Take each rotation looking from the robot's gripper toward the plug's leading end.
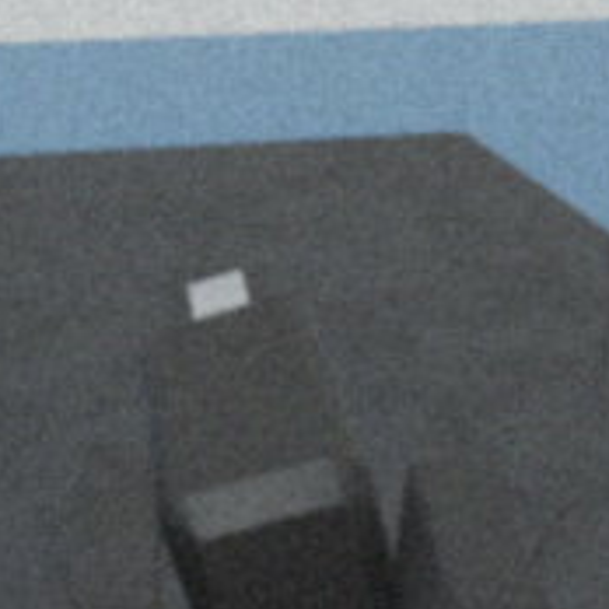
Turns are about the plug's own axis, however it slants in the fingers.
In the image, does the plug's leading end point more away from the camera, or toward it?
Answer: Away
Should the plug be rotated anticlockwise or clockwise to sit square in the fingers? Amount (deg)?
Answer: 17° clockwise
